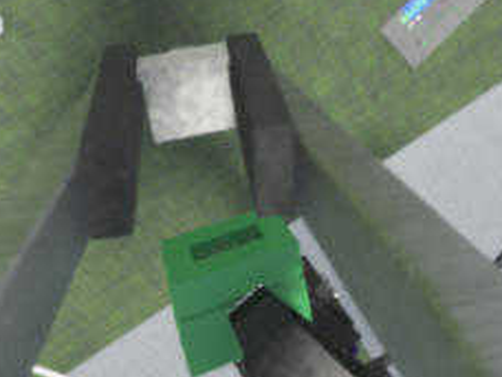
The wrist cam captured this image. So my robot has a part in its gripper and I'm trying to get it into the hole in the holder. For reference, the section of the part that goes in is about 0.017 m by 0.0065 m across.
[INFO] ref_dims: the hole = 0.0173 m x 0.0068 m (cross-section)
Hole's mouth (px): x=226, y=241
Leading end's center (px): x=195, y=127
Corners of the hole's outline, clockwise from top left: x=188, y=246, x=256, y=223, x=265, y=237, x=194, y=261
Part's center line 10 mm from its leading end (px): x=187, y=85
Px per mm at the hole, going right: 4.3
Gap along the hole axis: 33.4 mm
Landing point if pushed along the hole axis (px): x=222, y=270
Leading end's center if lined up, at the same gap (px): x=202, y=108
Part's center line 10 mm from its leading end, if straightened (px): x=187, y=82

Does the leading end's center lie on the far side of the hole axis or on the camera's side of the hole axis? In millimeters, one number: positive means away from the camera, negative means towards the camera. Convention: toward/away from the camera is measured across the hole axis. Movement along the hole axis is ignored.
-10.6

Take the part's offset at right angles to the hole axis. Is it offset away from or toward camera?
Toward

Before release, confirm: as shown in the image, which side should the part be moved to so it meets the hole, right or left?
Right

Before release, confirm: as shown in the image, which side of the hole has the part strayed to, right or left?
Left

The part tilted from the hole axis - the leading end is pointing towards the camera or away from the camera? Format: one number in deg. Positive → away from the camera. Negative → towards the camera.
+9

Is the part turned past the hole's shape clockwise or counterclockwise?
clockwise

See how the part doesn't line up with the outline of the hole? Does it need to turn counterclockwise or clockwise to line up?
counterclockwise
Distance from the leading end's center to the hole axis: 10.8 mm
